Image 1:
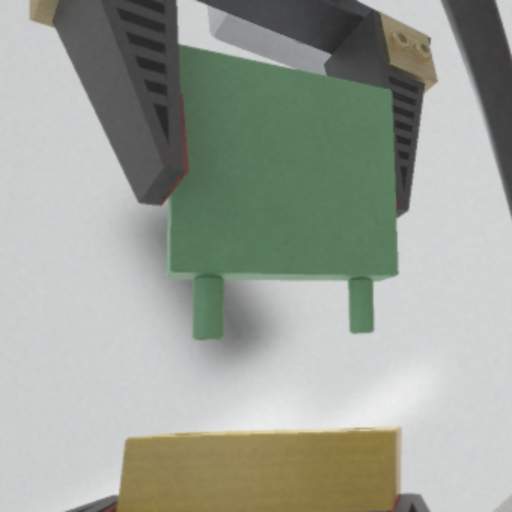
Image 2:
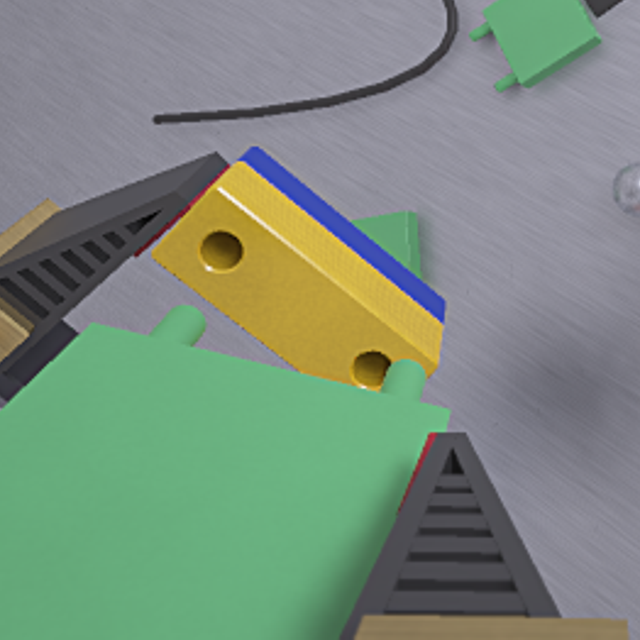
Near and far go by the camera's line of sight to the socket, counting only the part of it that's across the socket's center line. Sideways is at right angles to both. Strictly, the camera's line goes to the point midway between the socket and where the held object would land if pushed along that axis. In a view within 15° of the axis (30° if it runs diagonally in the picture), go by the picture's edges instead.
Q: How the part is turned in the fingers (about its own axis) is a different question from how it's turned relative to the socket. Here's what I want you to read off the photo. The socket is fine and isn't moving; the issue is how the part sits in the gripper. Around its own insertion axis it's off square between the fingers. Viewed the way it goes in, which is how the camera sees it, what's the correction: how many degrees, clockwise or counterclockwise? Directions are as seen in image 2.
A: 15 degrees counterclockwise

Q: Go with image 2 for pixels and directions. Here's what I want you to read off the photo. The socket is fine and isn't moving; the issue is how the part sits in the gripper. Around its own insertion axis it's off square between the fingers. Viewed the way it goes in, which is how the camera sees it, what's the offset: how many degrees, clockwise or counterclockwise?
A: 15 degrees clockwise

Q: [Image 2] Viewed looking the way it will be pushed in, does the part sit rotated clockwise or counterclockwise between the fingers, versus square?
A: clockwise

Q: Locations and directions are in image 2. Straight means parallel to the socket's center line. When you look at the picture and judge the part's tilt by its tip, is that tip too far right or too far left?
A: The tip is too far right.

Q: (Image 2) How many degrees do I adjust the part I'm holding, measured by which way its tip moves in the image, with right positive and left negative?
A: -4°

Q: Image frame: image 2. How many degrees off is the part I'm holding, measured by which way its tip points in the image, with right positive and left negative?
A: 4°

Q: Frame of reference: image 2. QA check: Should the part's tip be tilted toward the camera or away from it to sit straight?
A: The tip should be tilted 5° away from the camera.

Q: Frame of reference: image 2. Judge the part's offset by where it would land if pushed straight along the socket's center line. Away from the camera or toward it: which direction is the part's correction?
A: Away from the camera.

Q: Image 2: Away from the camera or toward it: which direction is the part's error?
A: Toward the camera.

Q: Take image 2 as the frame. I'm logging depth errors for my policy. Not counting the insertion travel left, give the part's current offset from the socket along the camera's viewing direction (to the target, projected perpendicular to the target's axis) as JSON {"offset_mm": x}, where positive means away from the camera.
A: {"offset_mm": -5}

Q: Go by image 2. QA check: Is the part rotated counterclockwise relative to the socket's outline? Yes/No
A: Yes

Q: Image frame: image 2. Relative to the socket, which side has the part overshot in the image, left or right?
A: Right

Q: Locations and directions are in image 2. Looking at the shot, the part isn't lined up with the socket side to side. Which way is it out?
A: Right

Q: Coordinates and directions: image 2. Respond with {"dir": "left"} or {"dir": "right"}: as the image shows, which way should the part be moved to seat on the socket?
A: {"dir": "left"}
